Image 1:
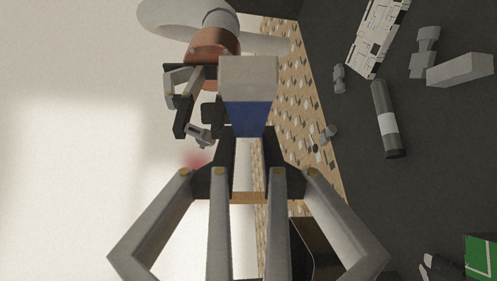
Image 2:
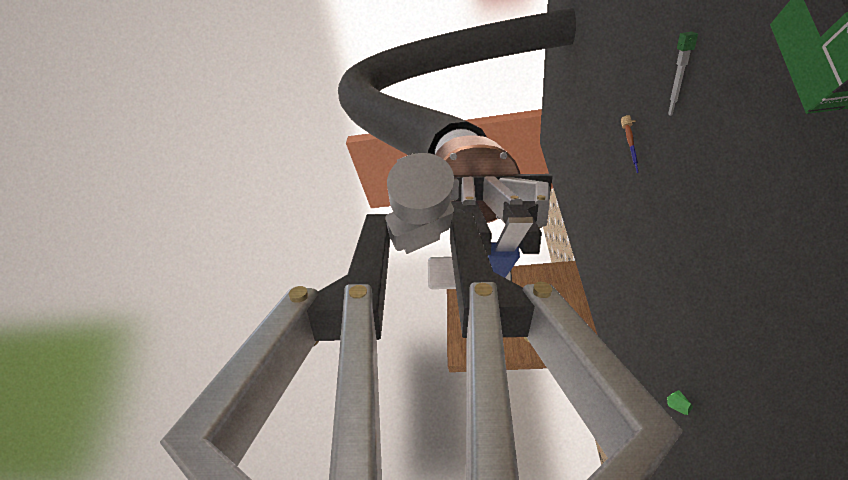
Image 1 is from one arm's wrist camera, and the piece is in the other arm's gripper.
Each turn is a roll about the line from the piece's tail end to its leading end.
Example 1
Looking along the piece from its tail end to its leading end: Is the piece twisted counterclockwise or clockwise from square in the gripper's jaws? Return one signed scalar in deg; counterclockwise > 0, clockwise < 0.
24

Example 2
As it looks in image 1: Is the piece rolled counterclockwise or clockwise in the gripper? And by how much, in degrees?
clockwise, 24°

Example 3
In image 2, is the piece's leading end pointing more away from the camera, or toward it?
away

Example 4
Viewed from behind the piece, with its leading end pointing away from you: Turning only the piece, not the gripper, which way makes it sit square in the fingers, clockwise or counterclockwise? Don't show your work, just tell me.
clockwise
